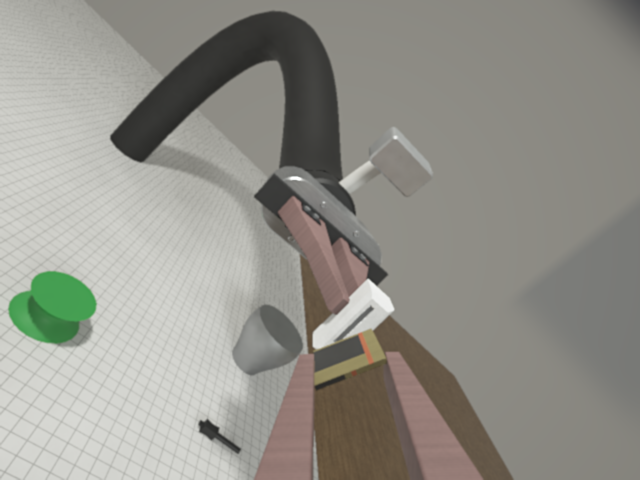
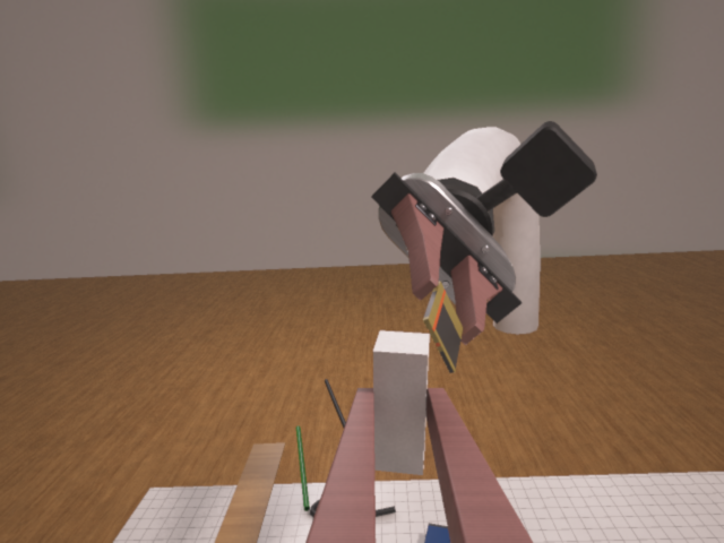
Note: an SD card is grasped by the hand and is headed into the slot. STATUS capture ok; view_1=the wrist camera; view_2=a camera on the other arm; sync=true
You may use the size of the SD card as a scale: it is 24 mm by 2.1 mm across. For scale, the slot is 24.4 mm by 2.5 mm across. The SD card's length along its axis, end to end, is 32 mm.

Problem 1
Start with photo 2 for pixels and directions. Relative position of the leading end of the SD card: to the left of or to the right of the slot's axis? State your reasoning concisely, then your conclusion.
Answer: Leading end at (439, 347), slot at (409, 381)
Gap along the axis ≈ 25.8 mm
Pushed straight in, it lands at (438, 382)
Its miss has a component of 28.4 px to the right
Scale that way ≈ 3.24 px/mm
Offset = 28.4 / 3.24 = 8.8 mm
=> Right

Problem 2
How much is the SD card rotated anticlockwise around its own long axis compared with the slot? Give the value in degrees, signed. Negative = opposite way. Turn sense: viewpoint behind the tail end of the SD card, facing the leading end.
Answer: -26

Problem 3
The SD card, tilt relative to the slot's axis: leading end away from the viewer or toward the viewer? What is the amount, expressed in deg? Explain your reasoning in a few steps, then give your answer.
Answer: Leading end at (439, 347)
30 mm back along its center line: (449, 307)
If it were straight, that would be at (439, 316)
The difference has a component of 10.1 px toward the viewer
At about 2.21 px/mm, that's 10.1 / 2.21 = 4.6 mm
Its tail end leans asin(4.6 / 30) = 9° that way, so its leading end points away from the viewer
=> Away, 9°

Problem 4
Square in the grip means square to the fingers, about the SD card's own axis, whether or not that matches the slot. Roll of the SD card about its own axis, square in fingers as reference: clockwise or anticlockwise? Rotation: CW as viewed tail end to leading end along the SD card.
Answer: Anticlockwise
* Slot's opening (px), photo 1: (353, 325)
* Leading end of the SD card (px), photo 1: (343, 341)
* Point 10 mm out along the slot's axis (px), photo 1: (355, 336)
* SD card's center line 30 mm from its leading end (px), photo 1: (350, 371)
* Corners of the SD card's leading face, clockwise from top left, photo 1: (313, 350), (371, 327), (373, 332), (315, 355)
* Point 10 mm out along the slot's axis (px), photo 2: (411, 366)
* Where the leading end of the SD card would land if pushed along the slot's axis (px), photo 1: (339, 313)

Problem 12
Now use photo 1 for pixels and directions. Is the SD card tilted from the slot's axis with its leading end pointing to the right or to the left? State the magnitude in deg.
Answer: Left, 2°
